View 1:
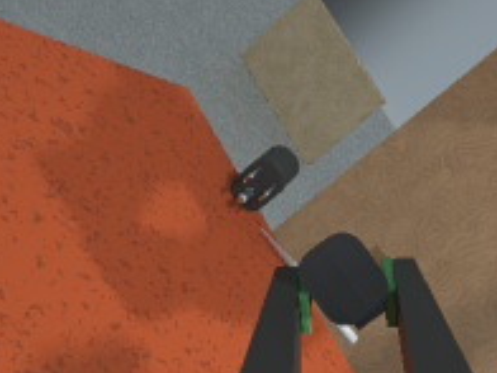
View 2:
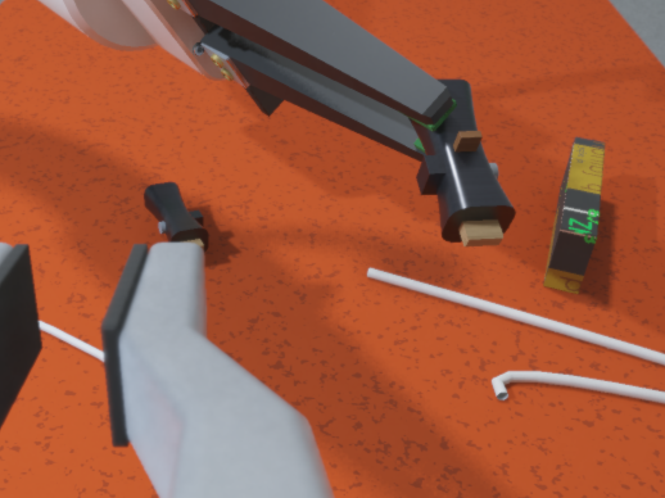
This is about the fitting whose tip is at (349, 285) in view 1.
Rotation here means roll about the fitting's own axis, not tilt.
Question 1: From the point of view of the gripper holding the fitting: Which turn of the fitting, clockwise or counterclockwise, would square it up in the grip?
clockwise

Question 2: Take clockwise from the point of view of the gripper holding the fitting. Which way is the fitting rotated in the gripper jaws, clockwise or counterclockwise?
counterclockwise

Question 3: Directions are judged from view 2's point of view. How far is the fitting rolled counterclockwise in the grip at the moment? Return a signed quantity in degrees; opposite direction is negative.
-32

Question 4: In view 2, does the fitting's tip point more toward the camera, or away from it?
toward

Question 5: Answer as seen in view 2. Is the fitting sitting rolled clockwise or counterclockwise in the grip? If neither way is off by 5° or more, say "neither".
clockwise
